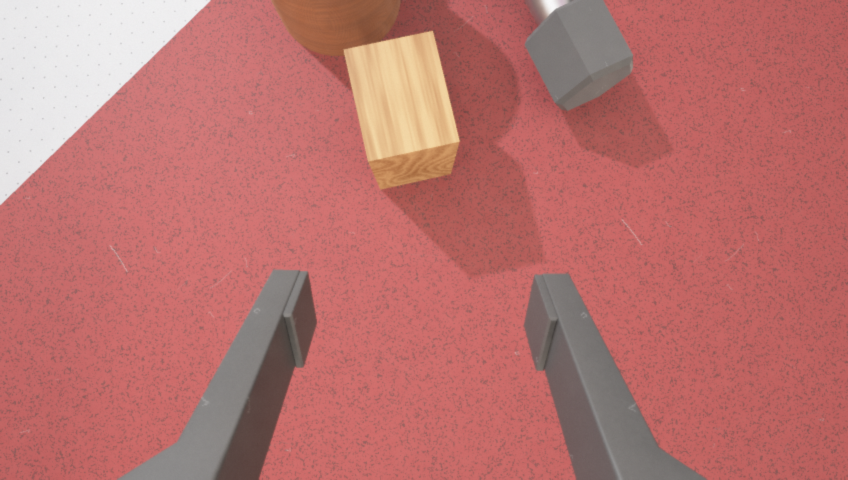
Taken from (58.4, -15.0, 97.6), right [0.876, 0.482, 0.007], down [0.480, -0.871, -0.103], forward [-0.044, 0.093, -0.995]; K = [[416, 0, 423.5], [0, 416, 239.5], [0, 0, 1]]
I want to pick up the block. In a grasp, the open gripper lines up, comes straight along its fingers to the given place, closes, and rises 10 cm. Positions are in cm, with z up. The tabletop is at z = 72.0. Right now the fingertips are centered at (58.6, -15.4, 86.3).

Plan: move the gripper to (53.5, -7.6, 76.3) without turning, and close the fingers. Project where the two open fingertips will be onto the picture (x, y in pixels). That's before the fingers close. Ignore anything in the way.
(351, 114) and (461, 116)

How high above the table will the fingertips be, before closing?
4.3 cm

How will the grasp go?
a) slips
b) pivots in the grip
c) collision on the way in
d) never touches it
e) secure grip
e

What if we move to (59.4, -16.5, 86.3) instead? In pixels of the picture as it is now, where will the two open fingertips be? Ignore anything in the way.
(316, 348) and (534, 351)

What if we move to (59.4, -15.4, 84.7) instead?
(349, 308) and (538, 310)

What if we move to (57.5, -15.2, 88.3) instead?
(251, 268) and (510, 272)

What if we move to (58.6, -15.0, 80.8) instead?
(353, 284) and (497, 286)

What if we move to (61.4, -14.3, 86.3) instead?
(423, 311) and (638, 314)

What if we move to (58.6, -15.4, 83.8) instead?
(333, 294) and (508, 297)

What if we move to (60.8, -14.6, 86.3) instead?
(396, 312) and (611, 315)
